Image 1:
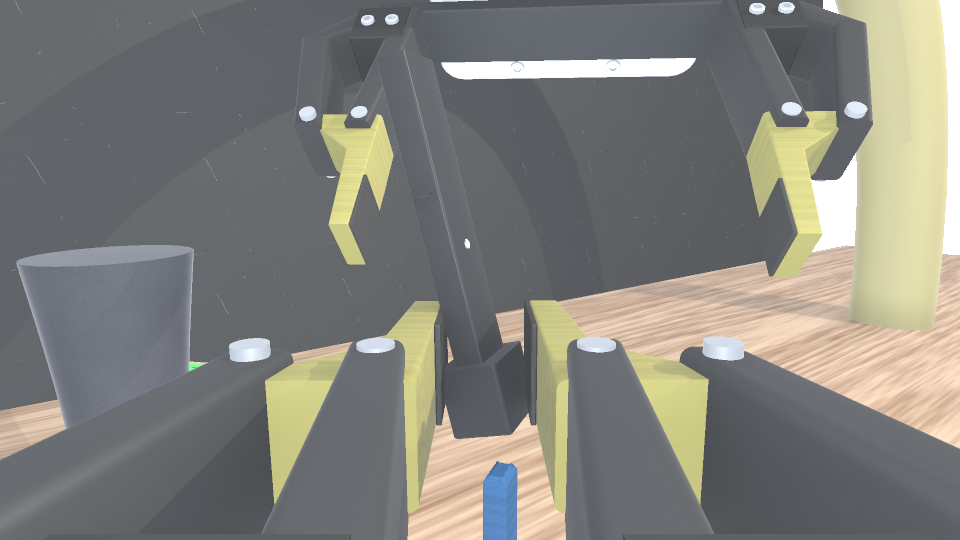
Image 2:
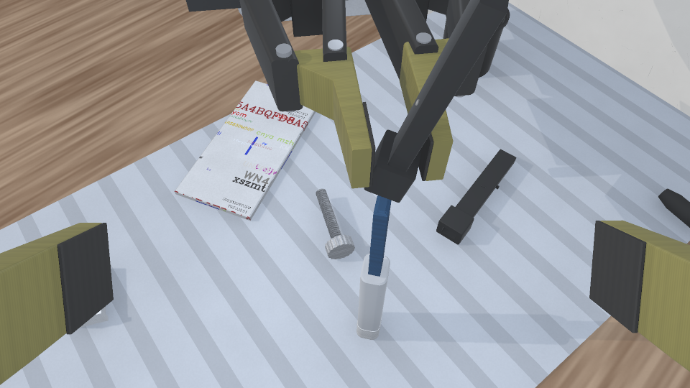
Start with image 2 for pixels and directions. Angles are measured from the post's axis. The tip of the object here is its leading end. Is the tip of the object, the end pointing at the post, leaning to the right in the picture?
No
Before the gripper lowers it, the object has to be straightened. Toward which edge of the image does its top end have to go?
Left
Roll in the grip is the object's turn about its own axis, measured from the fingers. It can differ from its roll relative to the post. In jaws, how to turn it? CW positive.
-23°
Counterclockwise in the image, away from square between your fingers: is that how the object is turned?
No
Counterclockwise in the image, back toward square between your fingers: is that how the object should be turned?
Yes
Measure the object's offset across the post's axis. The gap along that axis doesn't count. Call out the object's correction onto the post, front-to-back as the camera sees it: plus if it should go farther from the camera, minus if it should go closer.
-2 mm
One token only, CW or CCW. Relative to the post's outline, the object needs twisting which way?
CCW
